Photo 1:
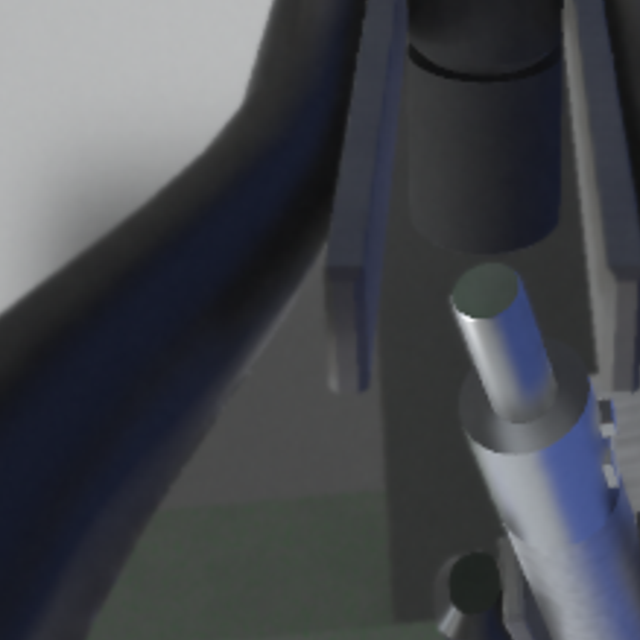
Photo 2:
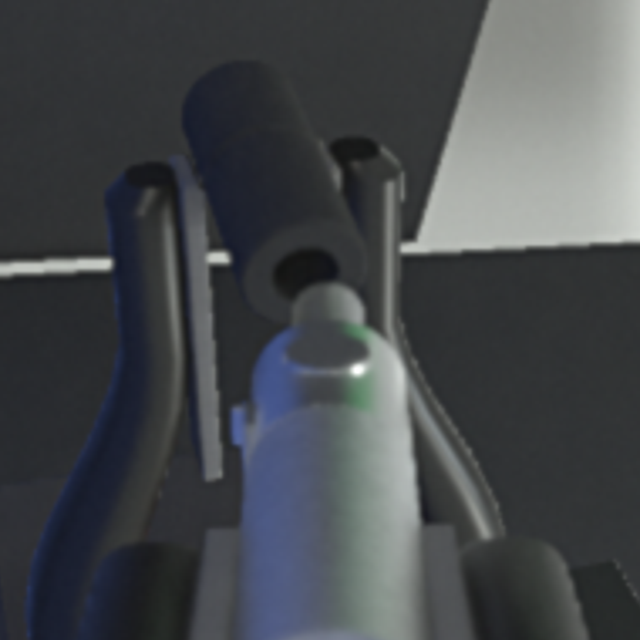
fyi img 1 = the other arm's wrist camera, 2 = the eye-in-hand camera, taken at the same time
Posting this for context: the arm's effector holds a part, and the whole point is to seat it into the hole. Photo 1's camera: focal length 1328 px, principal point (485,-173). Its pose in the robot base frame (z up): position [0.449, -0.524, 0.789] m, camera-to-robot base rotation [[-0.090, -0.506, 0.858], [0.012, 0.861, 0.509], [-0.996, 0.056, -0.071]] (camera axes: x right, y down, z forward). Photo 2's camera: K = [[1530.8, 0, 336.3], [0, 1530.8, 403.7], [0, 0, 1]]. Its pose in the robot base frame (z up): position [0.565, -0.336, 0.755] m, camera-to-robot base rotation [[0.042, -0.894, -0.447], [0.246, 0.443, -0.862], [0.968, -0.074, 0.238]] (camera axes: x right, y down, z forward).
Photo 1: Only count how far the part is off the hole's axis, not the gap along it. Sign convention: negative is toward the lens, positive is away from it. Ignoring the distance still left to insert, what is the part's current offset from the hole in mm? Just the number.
1.8

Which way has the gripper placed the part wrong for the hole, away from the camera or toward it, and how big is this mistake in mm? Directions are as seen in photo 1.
Away from the camera, 1.8 mm.

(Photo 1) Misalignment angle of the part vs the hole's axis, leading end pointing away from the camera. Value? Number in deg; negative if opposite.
-15

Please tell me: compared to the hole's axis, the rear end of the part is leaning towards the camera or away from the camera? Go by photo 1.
Away

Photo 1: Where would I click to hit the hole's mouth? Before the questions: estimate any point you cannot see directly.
(485,216)

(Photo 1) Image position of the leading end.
(485,290)

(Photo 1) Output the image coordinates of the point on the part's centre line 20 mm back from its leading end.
(545,451)

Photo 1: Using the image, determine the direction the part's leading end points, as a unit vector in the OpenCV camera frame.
[-0.25, -0.84, -0.48]

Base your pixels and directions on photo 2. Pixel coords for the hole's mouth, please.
(304,275)

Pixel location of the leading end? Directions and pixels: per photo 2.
(327,314)

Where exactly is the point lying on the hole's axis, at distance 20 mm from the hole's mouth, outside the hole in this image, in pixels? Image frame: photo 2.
(372,442)

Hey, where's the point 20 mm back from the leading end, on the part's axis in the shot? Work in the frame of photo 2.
(329,442)

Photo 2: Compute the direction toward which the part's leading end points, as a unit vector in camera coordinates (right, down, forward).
[-0.01, -0.48, 0.88]

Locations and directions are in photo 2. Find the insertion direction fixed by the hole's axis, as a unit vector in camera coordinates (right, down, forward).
[-0.26, -0.67, 0.70]

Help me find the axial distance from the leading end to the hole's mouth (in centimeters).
0.73

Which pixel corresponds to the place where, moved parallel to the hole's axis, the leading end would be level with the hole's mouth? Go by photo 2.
(304,258)

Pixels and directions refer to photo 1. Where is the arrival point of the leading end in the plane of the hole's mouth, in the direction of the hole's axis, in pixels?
(485,203)
